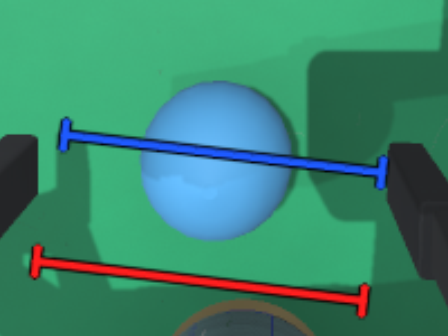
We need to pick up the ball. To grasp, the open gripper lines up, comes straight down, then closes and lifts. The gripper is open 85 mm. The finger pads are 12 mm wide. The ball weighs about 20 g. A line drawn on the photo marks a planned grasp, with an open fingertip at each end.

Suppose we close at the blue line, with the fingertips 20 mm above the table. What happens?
It's held firmly, and lifts cleanly.
